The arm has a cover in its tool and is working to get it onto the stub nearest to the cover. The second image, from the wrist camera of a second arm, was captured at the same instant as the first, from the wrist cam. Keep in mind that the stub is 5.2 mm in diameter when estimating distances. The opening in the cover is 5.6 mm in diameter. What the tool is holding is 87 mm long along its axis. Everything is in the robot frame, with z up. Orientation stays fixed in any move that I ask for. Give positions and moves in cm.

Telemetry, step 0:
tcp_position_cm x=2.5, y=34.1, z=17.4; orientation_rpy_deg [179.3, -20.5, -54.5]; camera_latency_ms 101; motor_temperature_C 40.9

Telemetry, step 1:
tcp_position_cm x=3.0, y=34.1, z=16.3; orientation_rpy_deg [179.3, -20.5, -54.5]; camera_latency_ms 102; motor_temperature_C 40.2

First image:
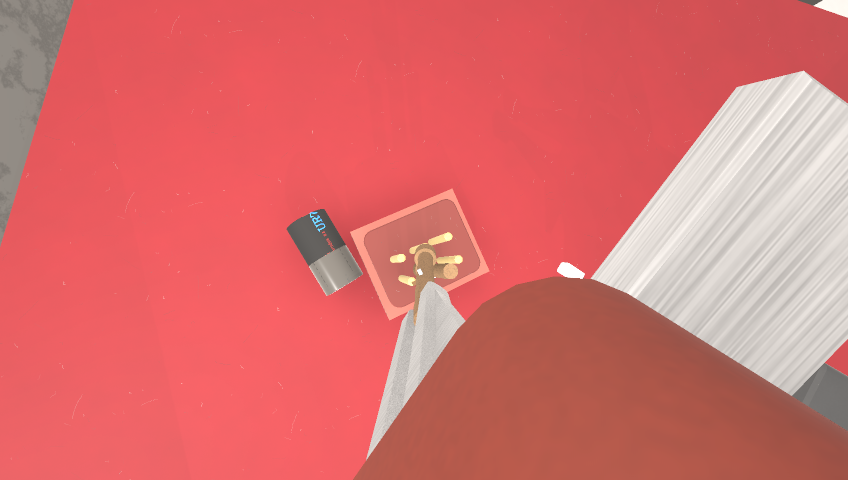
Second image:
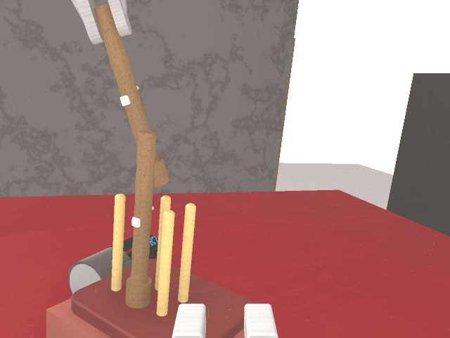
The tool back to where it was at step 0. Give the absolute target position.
x=2.5, y=34.1, z=17.4
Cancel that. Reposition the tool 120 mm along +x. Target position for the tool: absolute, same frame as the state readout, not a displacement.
x=15.0, y=34.1, z=16.3
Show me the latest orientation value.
[179.3, -20.5, -54.5]
